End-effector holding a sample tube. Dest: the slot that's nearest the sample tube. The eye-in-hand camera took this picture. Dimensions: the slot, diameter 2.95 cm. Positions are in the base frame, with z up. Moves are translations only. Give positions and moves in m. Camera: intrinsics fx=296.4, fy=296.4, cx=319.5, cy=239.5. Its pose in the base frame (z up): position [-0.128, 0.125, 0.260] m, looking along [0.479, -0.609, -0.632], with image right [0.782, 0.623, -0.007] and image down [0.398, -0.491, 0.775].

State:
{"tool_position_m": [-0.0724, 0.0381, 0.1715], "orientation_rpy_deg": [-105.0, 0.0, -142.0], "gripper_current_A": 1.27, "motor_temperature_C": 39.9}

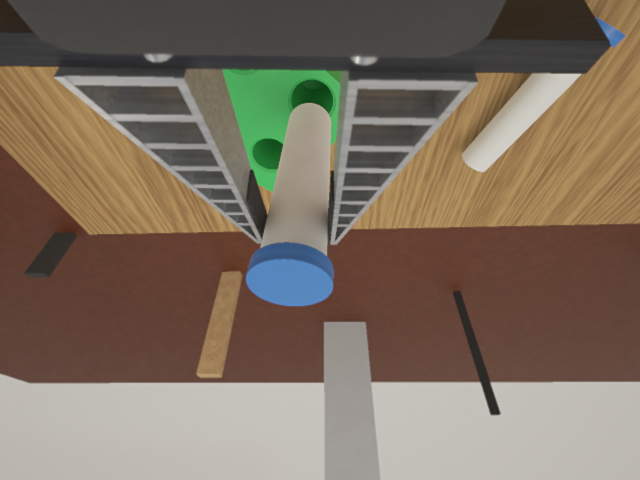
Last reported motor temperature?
39.9 C
